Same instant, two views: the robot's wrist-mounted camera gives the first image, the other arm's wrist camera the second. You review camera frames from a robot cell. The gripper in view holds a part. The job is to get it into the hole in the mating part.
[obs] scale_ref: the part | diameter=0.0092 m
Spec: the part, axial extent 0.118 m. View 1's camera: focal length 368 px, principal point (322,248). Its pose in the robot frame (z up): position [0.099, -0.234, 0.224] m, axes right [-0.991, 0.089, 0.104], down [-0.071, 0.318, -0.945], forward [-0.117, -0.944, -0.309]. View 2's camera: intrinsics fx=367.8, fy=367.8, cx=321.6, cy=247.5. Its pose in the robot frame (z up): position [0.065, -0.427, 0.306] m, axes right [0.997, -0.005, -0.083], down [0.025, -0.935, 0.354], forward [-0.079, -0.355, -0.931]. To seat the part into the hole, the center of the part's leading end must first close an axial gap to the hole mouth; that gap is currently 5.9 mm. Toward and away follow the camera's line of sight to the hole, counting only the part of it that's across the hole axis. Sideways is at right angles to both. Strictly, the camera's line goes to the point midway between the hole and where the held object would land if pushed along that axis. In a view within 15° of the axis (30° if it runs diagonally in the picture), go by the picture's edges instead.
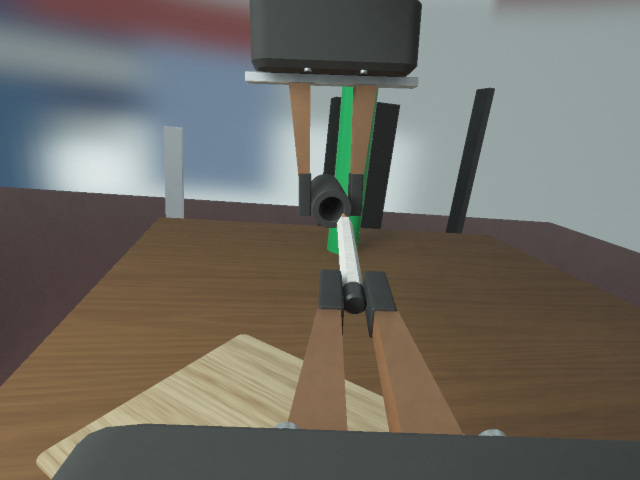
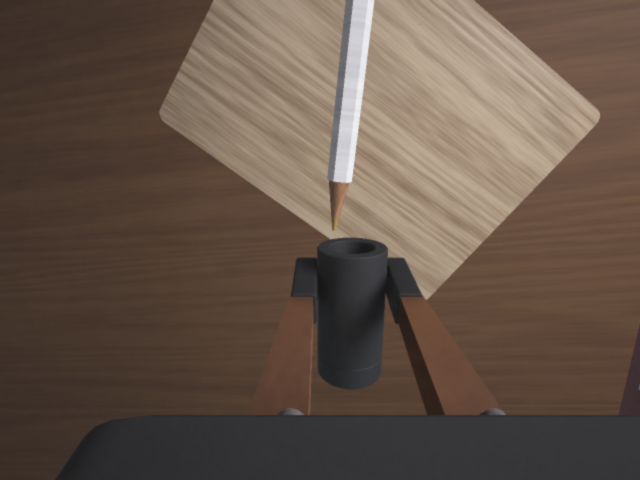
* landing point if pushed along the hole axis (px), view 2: (333,245)
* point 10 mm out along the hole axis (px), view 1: (333,213)
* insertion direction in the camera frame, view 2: [0.00, 0.96, 0.30]
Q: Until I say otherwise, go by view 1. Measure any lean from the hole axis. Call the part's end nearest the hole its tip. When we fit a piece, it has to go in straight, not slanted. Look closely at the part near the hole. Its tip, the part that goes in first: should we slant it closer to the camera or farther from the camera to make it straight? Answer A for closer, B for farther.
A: A
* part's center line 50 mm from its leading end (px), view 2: (349,91)
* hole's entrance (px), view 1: (331,209)
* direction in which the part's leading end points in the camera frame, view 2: [-0.10, 0.95, 0.30]
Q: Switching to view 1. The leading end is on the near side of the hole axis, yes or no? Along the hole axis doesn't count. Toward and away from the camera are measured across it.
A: no
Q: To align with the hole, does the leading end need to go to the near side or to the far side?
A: near side
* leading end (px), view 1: (343,214)
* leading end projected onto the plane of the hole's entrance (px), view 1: (342,211)
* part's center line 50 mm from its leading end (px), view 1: (346,240)
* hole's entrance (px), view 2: (352,246)
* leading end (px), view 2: (333,231)
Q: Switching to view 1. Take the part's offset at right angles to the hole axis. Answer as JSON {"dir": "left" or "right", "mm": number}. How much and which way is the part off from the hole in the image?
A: {"dir": "right", "mm": 6}
